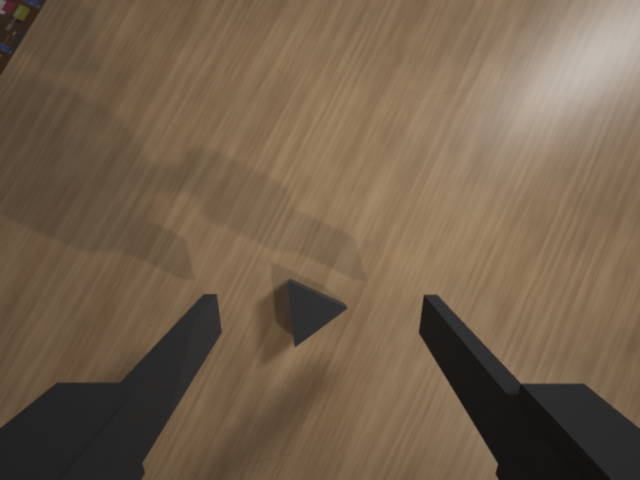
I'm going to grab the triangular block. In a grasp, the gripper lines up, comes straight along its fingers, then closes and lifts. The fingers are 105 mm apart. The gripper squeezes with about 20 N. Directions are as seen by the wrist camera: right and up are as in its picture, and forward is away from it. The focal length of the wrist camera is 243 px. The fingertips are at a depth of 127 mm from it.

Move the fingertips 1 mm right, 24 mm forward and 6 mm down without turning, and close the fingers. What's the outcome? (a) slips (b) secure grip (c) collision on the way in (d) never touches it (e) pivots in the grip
b
